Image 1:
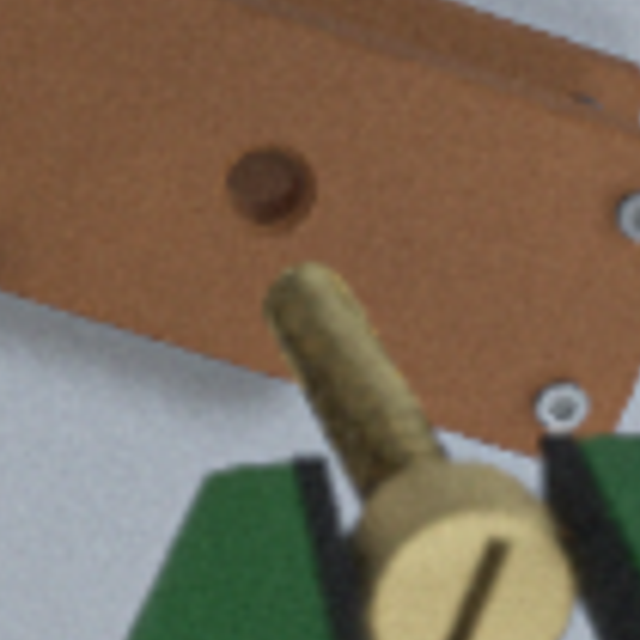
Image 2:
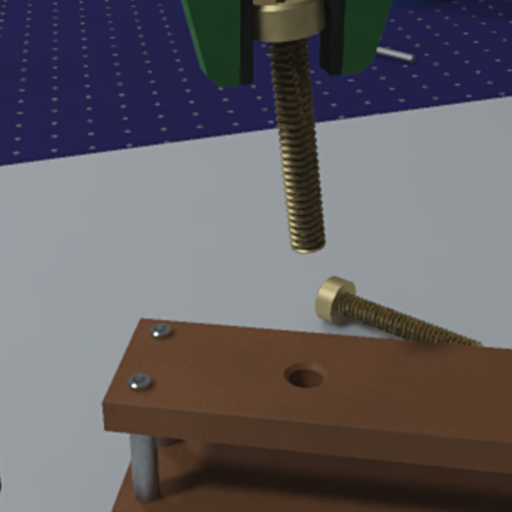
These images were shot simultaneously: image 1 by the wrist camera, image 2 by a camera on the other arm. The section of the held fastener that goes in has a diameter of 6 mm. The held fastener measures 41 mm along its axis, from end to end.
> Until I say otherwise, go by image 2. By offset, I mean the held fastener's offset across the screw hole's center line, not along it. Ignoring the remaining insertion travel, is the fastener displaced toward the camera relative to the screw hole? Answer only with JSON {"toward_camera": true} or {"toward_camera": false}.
{"toward_camera": true}

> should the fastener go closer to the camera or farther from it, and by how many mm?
farther from the camera, 0.9 mm

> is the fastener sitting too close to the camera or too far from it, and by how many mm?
too close to the camera, 0.9 mm

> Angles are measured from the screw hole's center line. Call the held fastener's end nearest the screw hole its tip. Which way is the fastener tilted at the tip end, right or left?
Right

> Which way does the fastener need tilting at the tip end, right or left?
Left
